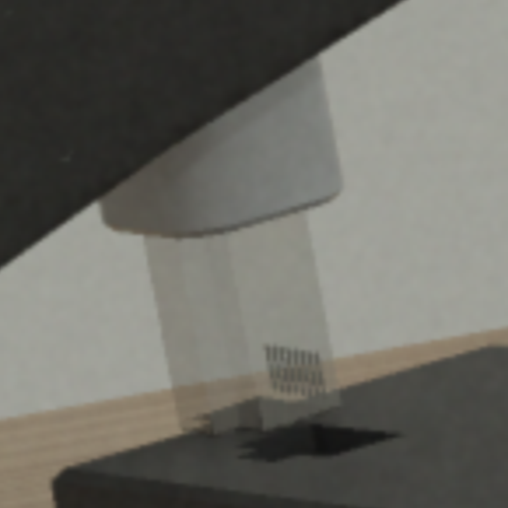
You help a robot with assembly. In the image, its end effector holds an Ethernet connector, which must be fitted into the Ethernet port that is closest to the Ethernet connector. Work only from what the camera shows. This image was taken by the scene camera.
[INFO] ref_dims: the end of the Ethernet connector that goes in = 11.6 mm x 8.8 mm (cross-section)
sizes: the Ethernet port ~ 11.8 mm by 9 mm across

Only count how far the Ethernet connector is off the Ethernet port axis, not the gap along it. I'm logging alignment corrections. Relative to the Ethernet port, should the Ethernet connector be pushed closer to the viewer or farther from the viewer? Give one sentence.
It should be pushed closer to the viewer.
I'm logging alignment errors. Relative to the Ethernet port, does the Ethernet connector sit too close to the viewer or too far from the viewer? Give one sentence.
It sits too far from the viewer.
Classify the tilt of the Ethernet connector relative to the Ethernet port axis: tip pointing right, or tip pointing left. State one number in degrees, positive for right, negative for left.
2
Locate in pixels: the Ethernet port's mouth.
[319, 440]
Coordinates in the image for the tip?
[262, 414]
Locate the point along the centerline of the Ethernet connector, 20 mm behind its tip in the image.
[211, 144]
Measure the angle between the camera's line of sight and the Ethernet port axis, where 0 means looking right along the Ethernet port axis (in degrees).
79°
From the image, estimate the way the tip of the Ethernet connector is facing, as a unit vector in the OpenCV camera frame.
[0.17, 0.98, 0.12]
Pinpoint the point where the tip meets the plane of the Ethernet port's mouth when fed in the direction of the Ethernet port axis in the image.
[263, 419]
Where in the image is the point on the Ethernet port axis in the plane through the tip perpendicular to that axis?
[318, 435]
